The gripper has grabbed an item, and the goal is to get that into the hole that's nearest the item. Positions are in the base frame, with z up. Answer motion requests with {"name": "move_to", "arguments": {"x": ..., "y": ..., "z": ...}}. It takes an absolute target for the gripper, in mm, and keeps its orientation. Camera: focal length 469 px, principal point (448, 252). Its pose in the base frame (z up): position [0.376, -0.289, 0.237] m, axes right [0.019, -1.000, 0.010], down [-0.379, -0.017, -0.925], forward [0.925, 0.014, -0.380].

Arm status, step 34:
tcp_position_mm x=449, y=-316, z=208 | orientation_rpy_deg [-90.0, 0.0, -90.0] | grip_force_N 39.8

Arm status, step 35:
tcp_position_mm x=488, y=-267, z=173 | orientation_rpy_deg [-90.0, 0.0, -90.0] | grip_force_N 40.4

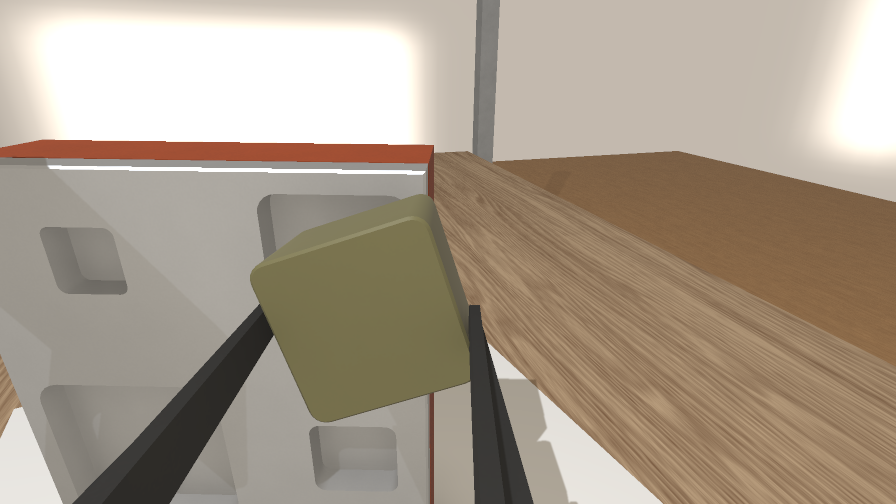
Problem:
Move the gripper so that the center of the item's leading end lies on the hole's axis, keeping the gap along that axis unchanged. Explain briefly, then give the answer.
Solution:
Now at x=488, y=-267, z=173
Move by x=0, y=18, z=0
x: 488 + 0 = 488
y: -267 + 18 = -249
z: 173 + 0 = 173
Final answer: {"name": "move_to", "arguments": {"x": 488, "y": -249, "z": 173}}
